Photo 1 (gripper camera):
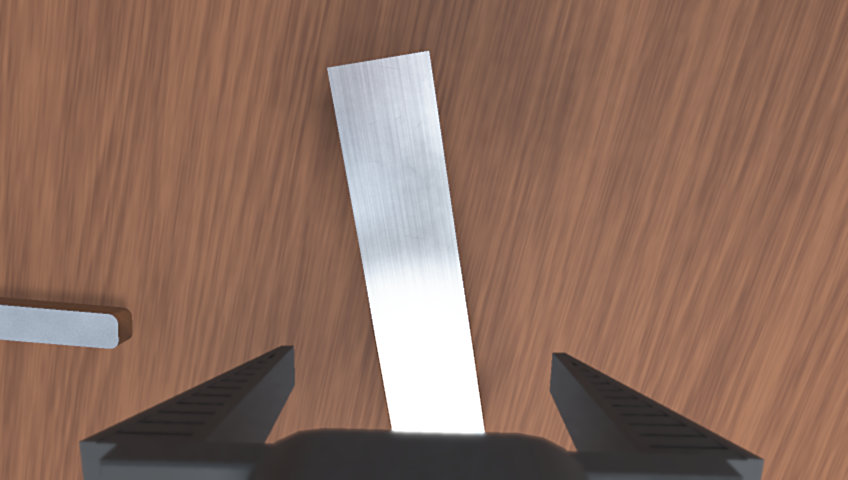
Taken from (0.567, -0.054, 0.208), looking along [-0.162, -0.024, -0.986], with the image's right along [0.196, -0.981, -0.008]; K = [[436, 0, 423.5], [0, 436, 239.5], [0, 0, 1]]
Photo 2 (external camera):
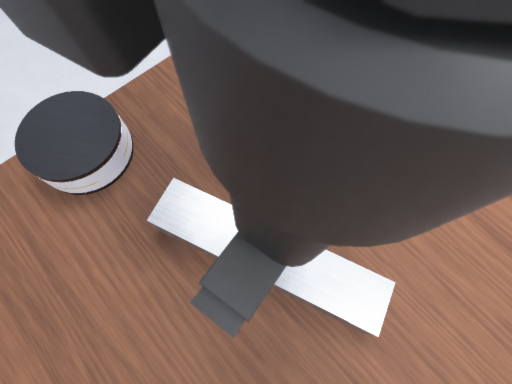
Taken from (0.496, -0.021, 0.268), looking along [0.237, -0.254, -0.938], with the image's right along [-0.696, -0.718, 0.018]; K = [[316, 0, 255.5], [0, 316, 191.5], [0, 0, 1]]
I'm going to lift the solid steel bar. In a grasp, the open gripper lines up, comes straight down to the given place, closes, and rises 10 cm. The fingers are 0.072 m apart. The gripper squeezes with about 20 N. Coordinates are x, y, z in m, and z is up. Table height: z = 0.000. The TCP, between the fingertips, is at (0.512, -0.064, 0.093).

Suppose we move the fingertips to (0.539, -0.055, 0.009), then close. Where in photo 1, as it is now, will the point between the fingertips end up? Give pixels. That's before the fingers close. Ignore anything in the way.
(417, 229)

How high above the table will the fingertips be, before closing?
0.009 m

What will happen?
It swings in the fingers, since they grip too far from its center of mass.

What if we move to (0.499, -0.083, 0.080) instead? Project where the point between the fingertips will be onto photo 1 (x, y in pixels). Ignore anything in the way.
(473, 400)

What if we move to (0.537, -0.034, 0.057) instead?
(353, 242)

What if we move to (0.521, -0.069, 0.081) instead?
(447, 328)

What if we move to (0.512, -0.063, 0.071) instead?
(422, 338)

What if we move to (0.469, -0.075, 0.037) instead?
(429, 407)

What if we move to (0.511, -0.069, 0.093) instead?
(441, 378)

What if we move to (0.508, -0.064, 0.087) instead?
(421, 373)

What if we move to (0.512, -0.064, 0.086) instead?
(422, 357)
